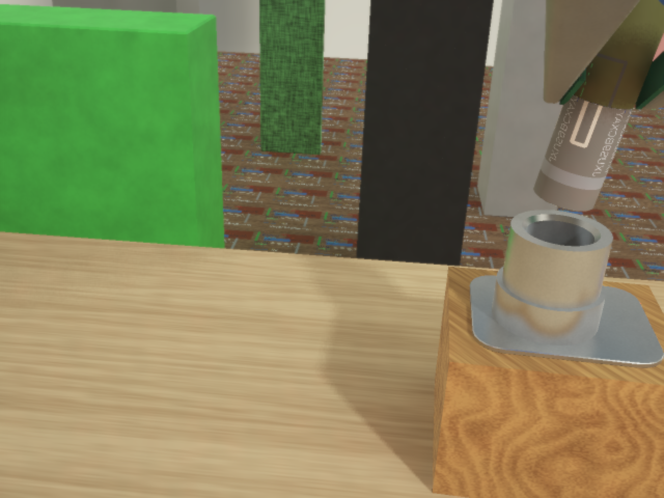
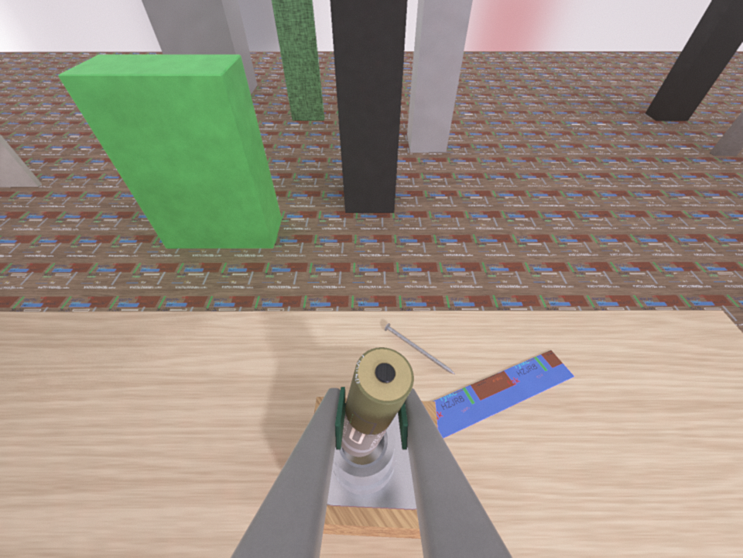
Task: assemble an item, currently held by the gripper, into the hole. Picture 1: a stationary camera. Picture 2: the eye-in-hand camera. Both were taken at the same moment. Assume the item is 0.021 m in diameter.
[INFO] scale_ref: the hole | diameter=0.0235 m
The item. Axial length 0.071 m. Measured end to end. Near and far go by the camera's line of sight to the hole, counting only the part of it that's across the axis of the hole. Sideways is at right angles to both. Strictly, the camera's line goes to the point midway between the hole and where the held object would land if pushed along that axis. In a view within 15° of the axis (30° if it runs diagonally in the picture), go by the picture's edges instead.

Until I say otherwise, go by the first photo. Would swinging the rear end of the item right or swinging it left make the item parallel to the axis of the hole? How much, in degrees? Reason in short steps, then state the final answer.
Tip at (562, 198)
50 mm back along its center line: (617, 54)
If it were straight, that would be at (591, 51)
The difference has a component of 26.3 px right
At about 3.36 px/mm, that's 26.3 / 3.36 = 7.8 mm
Its rear end leans asin(7.8 / 50) = 9° that way, so its tip points left
=> Left, 9 deg
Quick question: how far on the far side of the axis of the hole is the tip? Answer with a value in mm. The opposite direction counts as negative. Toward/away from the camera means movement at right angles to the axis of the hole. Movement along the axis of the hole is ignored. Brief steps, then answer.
The first photo: tip at (562, 198), hole at (561, 229)
The second photo: tip at (358, 434), hole at (362, 439)
Let g be the gap along the axis, d the offset away from the first photo's camera, and s the offset to the right in the first photo
s ≈ -1.4 mm
In the first photo it looks 10.8 mm out along the axis: 0.92 g + 0.39 d = 10.8
In the second photo it looks 2.6 mm out along the axis: 0.28 g + 0.91 d - 0.32 s = 2.6
Solving: g = 12.3 mm, d = -1.4 mm
=> -1.4
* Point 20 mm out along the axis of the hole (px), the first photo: (571, 176)
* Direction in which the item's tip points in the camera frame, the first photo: [-0.19, 0.86, 0.47]
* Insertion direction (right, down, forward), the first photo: [-0.03, 0.90, 0.44]
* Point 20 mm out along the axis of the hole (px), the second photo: (361, 426)
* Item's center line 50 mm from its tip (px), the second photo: (375, 395)
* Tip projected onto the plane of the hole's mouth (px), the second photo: (359, 441)
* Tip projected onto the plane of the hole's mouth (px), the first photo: (556, 230)
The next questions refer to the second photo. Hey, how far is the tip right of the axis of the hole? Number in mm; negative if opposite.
-1.7
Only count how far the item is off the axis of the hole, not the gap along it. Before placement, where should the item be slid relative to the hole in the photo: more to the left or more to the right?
It should be slid more to the right.
